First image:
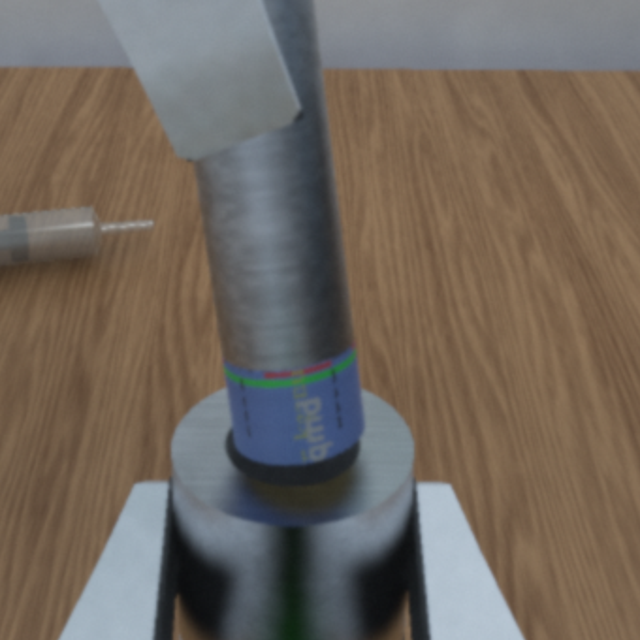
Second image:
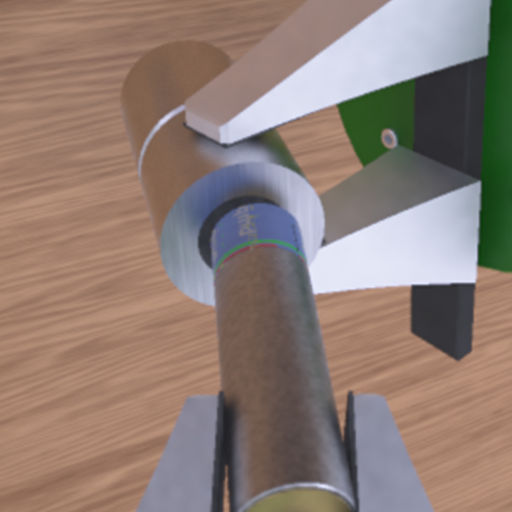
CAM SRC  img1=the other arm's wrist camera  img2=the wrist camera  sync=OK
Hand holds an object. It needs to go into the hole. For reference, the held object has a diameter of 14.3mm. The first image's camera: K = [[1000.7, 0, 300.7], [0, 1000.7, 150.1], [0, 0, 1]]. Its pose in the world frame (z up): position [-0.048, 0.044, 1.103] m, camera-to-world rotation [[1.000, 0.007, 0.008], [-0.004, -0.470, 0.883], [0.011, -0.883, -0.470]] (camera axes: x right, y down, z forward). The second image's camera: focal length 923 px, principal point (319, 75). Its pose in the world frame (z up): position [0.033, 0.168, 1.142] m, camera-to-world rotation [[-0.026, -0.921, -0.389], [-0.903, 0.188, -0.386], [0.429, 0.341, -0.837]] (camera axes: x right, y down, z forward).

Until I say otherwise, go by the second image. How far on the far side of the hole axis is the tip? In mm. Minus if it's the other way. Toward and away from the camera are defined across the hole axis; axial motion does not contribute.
-0.3
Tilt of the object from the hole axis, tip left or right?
Right
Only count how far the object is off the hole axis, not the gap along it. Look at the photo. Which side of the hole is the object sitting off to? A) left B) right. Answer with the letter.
B
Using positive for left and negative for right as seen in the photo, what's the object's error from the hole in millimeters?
-1.7 mm
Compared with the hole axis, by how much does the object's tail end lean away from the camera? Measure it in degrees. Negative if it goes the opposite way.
+4.5
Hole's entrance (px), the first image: (292, 442)
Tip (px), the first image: (300, 434)
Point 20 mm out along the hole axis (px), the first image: (293, 280)
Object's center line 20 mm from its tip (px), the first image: (276, 259)
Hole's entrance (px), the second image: (244, 236)
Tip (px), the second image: (256, 237)
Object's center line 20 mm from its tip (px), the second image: (268, 330)
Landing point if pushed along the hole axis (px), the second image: (253, 231)
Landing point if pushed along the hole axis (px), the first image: (300, 450)
